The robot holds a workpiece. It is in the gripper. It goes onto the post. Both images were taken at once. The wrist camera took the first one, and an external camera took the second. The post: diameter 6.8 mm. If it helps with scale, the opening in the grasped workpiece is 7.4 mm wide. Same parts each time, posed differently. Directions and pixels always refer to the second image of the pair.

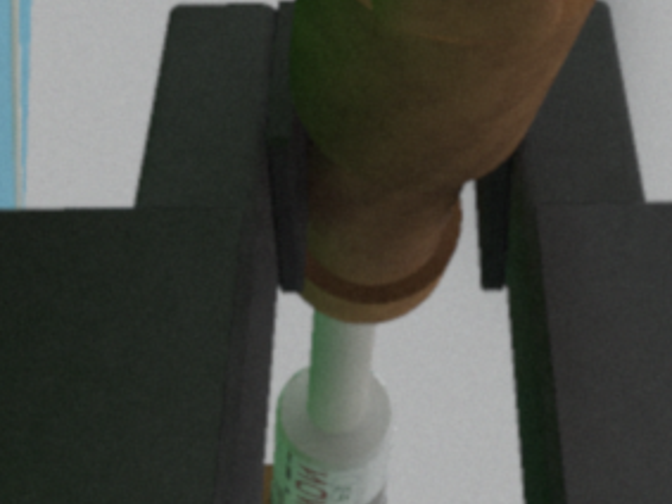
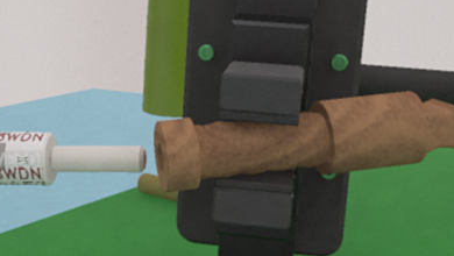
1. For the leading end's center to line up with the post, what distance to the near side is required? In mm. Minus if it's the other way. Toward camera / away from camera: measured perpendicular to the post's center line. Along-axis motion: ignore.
-3
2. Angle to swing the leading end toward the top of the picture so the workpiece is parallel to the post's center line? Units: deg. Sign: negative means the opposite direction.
+6.9
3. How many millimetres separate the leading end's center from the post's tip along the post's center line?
5 mm

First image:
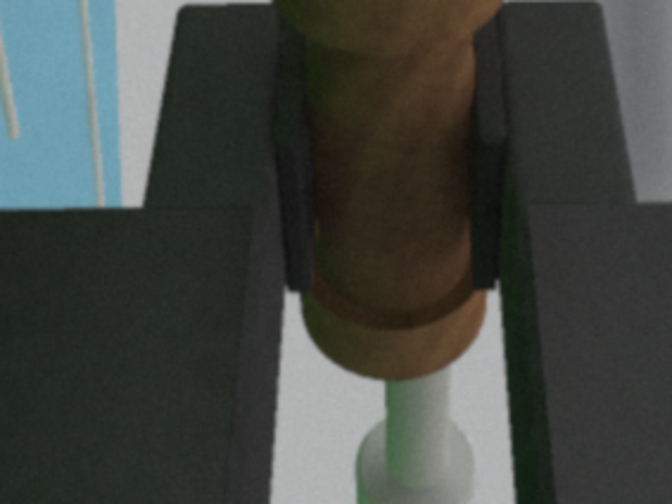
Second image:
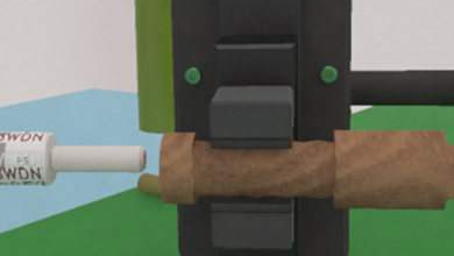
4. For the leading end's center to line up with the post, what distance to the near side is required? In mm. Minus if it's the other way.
+1
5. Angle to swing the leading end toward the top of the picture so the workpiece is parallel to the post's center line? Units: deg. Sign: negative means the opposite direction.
0.0
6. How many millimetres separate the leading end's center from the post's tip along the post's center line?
5 mm

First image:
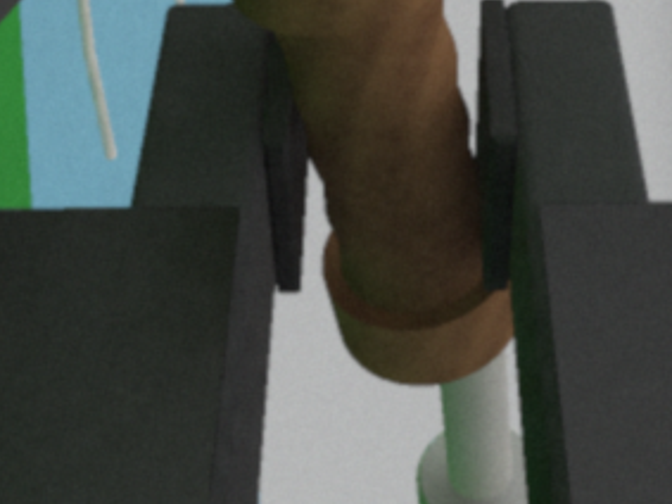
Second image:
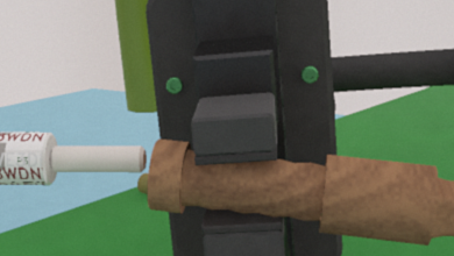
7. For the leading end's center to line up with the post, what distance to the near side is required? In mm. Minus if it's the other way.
0
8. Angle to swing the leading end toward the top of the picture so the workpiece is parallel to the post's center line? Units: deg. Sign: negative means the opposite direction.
-5.9
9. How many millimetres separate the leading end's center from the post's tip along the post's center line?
3 mm

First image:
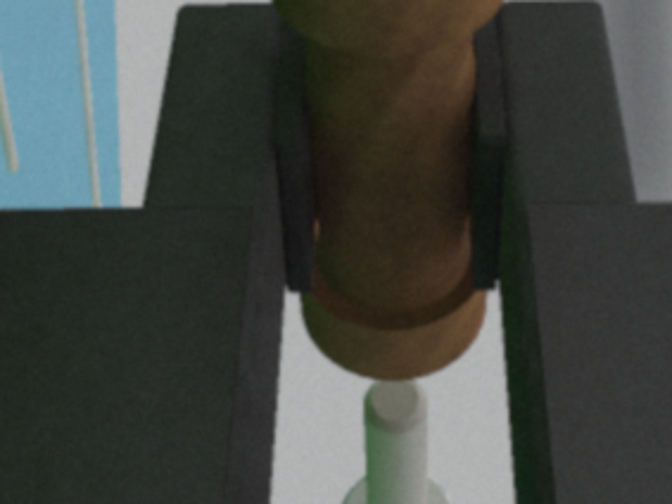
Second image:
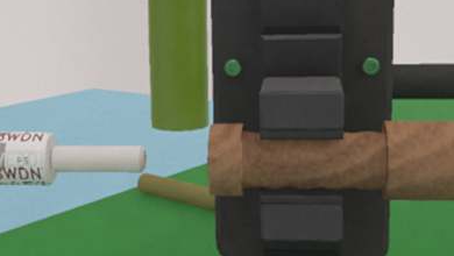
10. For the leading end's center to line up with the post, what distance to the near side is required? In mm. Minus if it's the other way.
0
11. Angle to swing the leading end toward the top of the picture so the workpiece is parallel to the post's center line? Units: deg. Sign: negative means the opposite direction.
0.0
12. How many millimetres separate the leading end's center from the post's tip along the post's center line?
17 mm

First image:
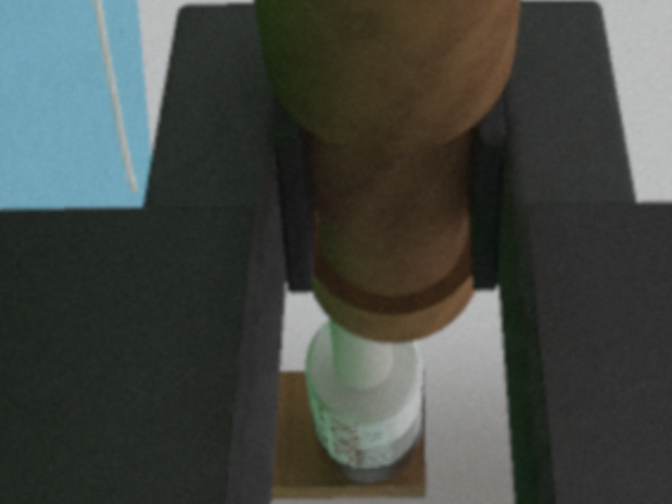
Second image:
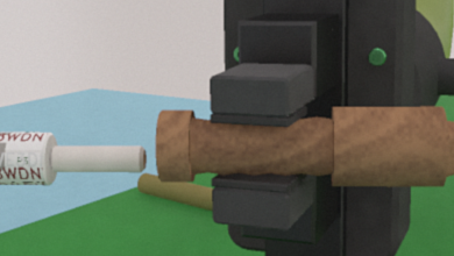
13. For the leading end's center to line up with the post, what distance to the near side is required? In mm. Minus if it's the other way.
-2
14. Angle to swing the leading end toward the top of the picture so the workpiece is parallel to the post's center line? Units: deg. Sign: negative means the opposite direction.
0.0
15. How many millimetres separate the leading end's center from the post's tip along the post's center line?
5 mm
